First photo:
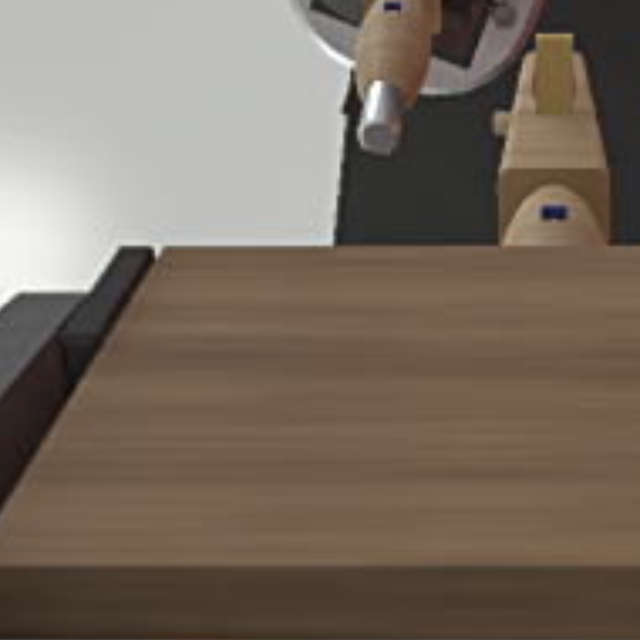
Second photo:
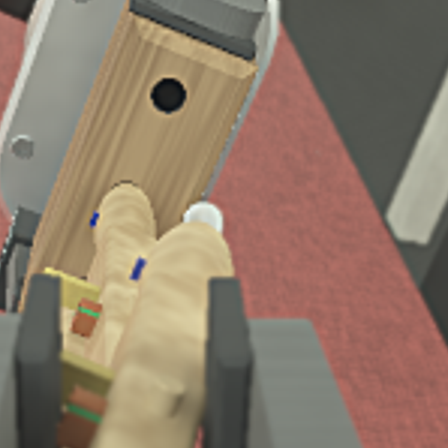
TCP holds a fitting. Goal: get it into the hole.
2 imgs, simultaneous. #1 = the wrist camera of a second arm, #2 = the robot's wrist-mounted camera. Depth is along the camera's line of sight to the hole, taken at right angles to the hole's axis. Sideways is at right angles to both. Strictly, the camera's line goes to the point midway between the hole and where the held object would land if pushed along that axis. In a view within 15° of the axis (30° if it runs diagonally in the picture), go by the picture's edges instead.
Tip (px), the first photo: (378, 138)
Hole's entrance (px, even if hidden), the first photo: (307, 357)
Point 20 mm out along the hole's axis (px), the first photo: (341, 255)
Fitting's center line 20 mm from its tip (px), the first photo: (390, 67)
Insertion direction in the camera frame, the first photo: [0.00, 0.48, -0.88]
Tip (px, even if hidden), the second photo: (203, 220)
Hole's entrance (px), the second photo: (168, 95)
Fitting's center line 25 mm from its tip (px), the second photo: (186, 282)
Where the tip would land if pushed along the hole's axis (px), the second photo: (188, 95)
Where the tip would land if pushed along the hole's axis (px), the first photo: (294, 393)
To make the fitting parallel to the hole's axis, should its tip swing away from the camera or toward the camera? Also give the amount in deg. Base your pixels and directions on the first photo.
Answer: 6 degrees toward
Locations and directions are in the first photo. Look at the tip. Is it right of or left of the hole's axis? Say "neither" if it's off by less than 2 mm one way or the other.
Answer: neither
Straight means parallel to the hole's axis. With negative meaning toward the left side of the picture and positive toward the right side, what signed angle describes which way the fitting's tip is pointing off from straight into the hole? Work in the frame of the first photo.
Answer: +4°
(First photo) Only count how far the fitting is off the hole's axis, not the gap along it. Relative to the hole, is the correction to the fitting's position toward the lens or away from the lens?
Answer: Toward the lens
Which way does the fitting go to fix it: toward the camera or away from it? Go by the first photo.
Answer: Toward the camera, 3.2 mm.
